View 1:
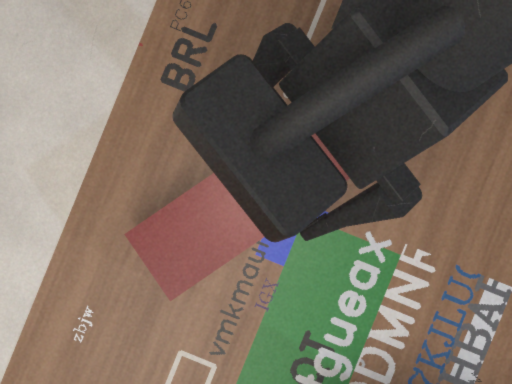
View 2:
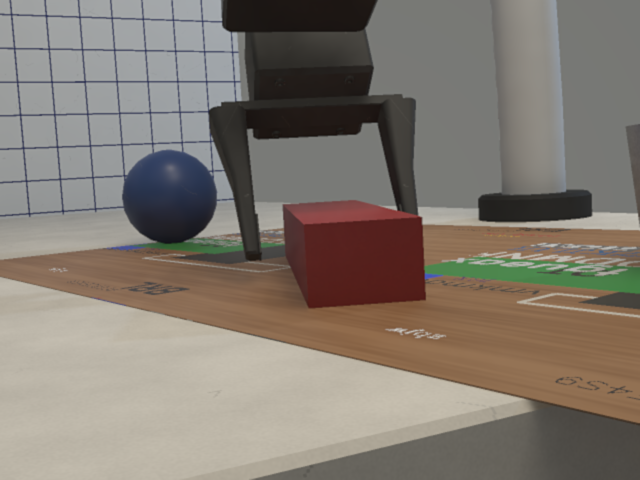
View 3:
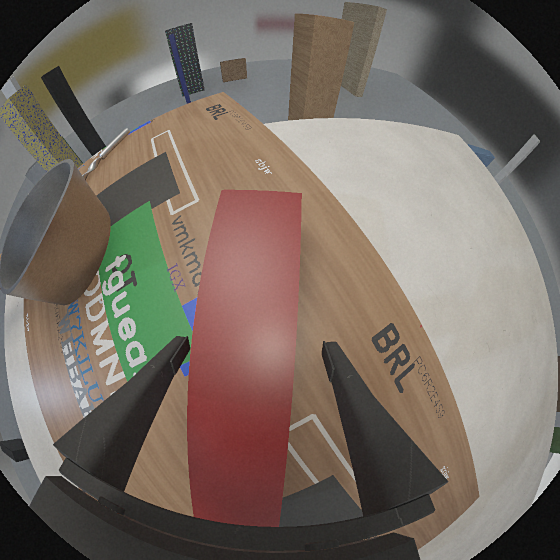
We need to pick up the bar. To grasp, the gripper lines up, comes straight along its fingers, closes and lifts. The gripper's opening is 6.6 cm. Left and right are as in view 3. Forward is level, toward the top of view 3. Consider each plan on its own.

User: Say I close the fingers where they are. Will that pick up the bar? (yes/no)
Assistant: yes

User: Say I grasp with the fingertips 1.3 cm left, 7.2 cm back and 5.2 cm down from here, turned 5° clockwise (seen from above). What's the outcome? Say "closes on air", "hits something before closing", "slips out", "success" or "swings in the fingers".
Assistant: hits something before closing

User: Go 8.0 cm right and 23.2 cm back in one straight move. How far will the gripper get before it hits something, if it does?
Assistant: About 2.1 cm

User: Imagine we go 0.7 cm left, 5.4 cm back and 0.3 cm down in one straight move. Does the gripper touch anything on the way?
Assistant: No.

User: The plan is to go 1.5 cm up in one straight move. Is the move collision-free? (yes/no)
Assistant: yes

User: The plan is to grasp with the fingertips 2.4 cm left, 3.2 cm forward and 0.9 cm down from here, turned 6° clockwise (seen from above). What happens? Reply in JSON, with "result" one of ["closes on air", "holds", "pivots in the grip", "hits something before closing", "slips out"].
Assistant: {"result": "hits something before closing"}

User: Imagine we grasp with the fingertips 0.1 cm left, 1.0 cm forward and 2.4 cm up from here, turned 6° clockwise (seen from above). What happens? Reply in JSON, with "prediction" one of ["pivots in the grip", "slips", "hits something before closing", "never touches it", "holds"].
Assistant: {"prediction": "never touches it"}

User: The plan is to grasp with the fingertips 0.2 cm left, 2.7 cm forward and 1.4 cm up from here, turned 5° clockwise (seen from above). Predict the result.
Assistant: It's held firmly, and lifts cleanly.

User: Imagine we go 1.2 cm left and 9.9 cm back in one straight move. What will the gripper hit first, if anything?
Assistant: Nothing

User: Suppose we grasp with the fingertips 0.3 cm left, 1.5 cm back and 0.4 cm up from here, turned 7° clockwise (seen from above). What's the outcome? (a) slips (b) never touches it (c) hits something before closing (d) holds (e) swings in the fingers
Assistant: d
